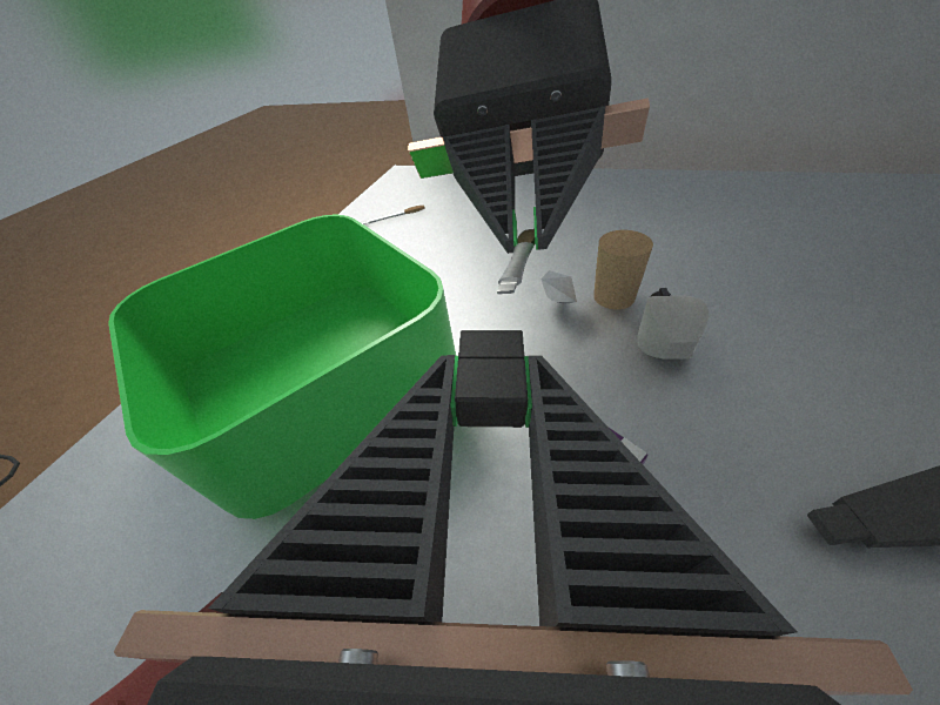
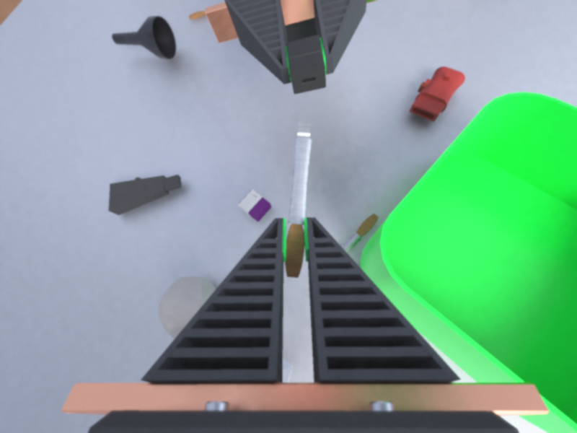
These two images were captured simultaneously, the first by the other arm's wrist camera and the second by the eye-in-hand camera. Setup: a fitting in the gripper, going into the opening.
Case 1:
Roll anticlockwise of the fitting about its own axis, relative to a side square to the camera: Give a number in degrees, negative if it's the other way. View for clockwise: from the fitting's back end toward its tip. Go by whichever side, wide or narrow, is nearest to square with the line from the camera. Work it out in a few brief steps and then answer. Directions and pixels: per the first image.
Across its tip, its midline runs from (496, 292) to (513, 291)
Square to the camera, that would run from (497, 289) to (513, 295)
So it's rolled about 28° clockwise
Answer: -28

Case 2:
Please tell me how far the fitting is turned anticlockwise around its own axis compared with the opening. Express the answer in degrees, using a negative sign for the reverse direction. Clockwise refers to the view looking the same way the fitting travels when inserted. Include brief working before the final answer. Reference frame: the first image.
Across its tip, its midline runs from (496, 292) to (513, 291)
Matched to the opening, that would run from (496, 291) to (513, 293)
So it's rolled about 10° clockwise
Answer: -10

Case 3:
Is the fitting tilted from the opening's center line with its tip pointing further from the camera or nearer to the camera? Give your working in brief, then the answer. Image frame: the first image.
Tip at (505, 292)
50 mm back along its center line: (524, 246)
If it were straight, that would be at (502, 218)
The difference has a component of 25.6 px further from the camera
At about 2.07 px/mm, that's 25.6 / 2.07 = 12.4 mm
Its back end leans asin(12.4 / 50) = 14° that way, so its tip points nearer to the camera
Answer: nearer

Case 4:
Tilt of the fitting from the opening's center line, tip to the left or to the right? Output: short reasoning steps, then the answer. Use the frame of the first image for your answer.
Tip at (505, 292)
50 mm back along its center line: (524, 246)
If it were straight, that would be at (502, 218)
The difference has a component of 22.1 px to the right
At about 2.29 px/mm, that's 22.1 / 2.29 = 9.7 mm
Its back end leans asin(9.7 / 50) = 11° that way, so its tip points to the left
Answer: left

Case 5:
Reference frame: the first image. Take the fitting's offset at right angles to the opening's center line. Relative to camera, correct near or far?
Near

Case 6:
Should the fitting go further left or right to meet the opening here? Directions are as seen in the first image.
left

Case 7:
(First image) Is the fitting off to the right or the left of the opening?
It's off to the right.

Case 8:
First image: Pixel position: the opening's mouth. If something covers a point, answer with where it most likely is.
(491, 345)

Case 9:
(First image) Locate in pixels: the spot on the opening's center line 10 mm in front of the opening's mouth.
(491, 322)

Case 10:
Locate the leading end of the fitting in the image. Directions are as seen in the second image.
(304, 122)

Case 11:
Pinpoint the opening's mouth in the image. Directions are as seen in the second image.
(308, 80)

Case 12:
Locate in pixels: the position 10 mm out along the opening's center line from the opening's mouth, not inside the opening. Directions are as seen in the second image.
(310, 94)

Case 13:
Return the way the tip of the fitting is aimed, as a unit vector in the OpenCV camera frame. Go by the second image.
[0.08, -0.99, 0.11]

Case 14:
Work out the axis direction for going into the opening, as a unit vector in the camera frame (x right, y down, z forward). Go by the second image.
[-0.07, -0.92, 0.38]

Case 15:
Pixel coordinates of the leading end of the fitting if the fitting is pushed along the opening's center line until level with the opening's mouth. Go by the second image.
(299, 84)

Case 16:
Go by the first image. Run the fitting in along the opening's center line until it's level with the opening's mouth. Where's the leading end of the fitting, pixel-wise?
(507, 348)
